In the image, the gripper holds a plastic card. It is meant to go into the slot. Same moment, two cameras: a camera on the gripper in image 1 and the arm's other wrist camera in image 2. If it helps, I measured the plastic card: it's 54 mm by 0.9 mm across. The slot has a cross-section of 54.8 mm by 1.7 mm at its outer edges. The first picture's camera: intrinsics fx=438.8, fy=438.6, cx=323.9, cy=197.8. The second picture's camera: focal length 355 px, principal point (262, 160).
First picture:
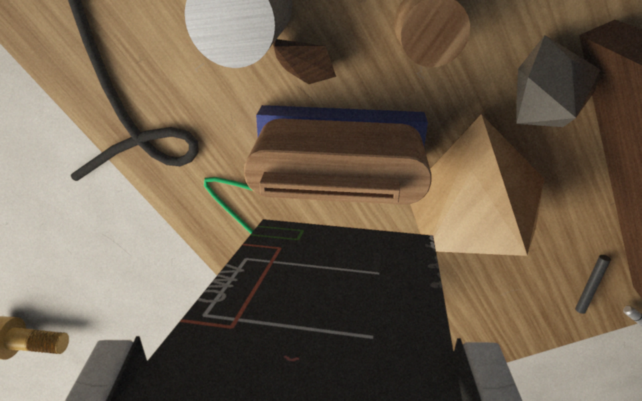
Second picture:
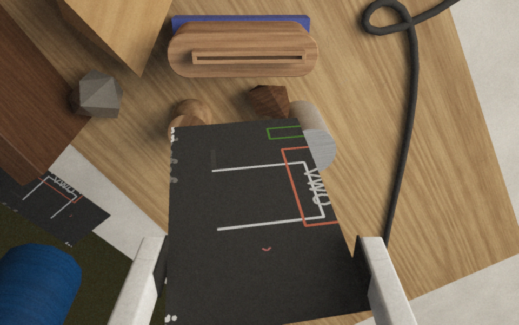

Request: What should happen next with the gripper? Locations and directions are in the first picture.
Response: Swing the plastic card's tail end 6° right and 12° to the far side, pivoting on its tip. Move the plastic card 7.2 mm left and 15.6 mm to the far side. Then push it straight in.
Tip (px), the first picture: (345, 227)
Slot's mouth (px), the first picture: (328, 193)
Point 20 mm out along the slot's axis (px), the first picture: (325, 219)
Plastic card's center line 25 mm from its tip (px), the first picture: (334, 264)
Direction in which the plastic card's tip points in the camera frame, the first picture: [0.16, -0.32, 0.93]
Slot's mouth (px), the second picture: (249, 58)
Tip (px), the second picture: (235, 122)
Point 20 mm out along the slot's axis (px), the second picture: (251, 69)
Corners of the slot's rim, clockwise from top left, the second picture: (197, 57), (300, 56), (300, 59), (197, 60)
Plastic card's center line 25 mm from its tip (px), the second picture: (242, 162)
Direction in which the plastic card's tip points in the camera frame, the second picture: [-0.16, -0.68, 0.71]
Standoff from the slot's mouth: 46.4 mm
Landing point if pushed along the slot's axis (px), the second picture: (235, 86)
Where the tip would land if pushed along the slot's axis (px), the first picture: (349, 161)
